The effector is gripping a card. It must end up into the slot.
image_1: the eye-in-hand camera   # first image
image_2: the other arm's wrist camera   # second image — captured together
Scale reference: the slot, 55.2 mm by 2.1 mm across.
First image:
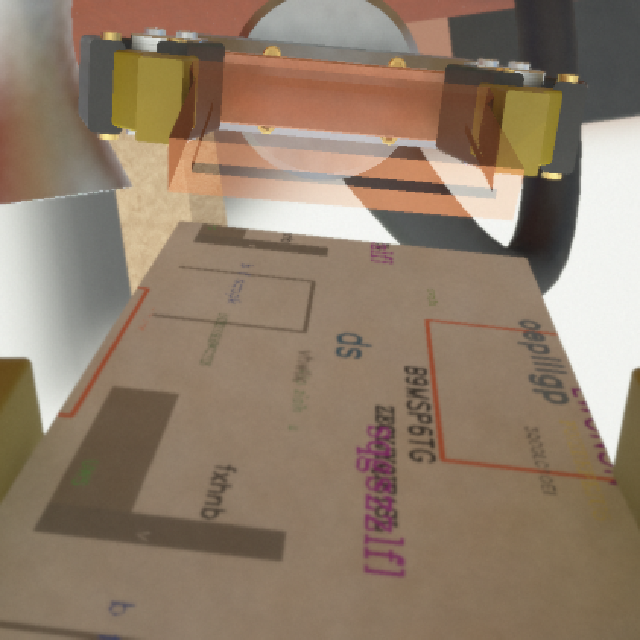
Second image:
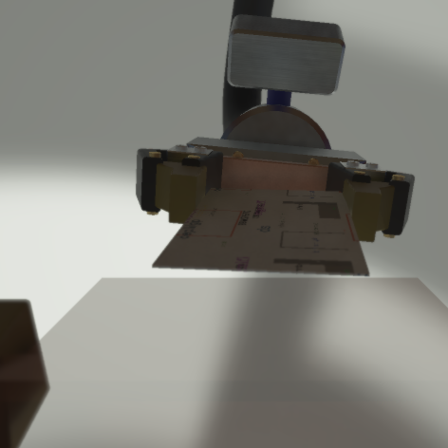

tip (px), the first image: (351, 241)
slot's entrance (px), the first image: (345, 180)
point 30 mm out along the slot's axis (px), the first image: (351, 264)
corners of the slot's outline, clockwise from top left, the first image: (193, 162), (495, 188), (493, 198), (193, 172)
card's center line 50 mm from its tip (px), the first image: (335, 436)
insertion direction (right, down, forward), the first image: [0.00, -0.46, 0.89]
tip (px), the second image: (258, 270)
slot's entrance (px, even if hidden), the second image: (260, 302)
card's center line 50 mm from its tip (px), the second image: (271, 214)
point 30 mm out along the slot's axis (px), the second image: (260, 261)
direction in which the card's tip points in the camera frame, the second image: [-0.08, 0.28, -0.96]
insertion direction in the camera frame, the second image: [0.00, 0.19, -0.98]
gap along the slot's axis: 22.5 mm
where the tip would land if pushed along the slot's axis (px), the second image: (258, 303)
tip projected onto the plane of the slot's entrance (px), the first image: (346, 181)
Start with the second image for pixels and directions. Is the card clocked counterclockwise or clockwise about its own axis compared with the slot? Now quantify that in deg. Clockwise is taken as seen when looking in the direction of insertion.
counterclockwise, 1°
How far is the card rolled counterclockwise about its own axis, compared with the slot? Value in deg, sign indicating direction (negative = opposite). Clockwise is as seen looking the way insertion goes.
1
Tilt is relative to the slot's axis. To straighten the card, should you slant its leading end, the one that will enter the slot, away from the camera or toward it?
toward
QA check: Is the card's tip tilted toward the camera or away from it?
The tip is tilted 5° away from the camera.
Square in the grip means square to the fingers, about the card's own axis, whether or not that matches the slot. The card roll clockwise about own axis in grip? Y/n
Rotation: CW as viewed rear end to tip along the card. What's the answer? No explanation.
yes
